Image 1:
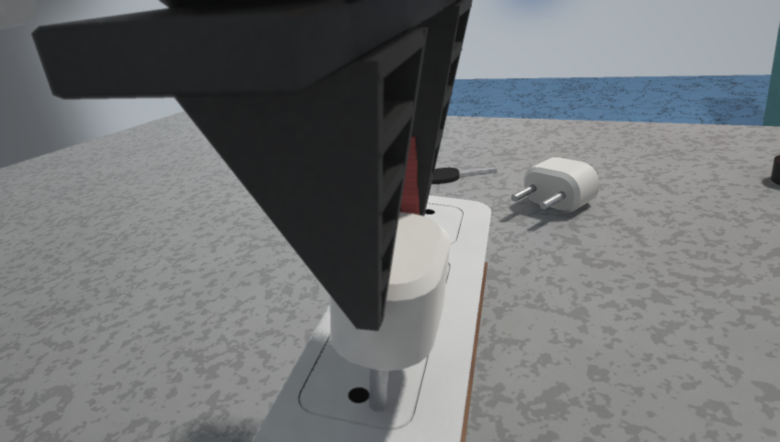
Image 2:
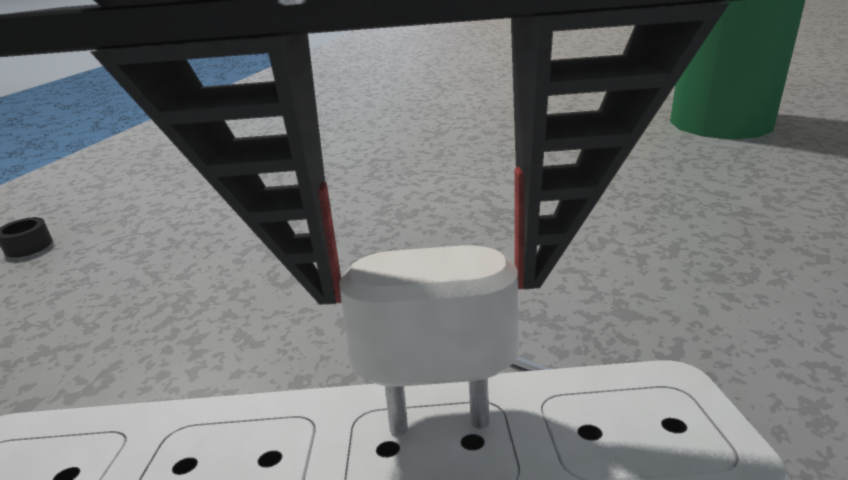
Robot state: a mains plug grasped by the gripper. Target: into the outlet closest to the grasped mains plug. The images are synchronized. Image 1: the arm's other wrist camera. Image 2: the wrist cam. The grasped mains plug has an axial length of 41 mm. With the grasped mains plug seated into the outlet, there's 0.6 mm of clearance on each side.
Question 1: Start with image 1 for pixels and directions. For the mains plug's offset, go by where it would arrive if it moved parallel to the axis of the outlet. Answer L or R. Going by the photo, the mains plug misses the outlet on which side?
R

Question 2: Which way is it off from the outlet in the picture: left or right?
Right

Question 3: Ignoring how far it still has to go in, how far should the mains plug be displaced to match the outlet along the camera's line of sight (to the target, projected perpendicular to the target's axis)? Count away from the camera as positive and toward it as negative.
+3.7 mm

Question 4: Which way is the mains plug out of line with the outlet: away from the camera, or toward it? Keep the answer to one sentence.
It is out of line toward the camera.
